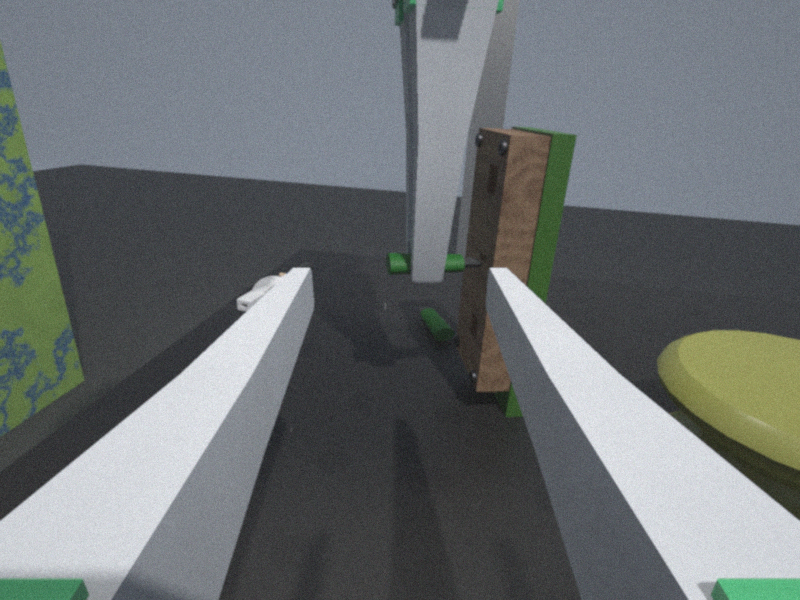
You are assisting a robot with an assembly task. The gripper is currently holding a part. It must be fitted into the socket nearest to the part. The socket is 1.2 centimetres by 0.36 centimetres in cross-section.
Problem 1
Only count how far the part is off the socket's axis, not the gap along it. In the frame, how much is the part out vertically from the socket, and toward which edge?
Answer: 2.6 mm, toward the bottom edge
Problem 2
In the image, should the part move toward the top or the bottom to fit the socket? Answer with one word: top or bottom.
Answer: top
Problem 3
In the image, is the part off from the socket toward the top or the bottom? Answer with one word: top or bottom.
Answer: bottom
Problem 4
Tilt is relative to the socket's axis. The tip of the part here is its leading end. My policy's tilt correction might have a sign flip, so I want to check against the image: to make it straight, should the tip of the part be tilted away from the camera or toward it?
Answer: The tip should be tilted toward the camera.
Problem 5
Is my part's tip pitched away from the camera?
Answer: Yes.
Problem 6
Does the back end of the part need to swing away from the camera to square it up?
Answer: Yes
